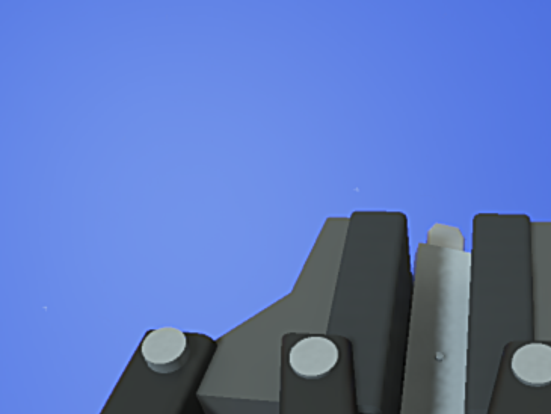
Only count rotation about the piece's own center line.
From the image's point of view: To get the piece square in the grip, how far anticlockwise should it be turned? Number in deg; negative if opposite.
+16
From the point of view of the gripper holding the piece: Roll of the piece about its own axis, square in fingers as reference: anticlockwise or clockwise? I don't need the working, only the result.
clockwise
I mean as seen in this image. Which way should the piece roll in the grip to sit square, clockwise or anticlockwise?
anticlockwise
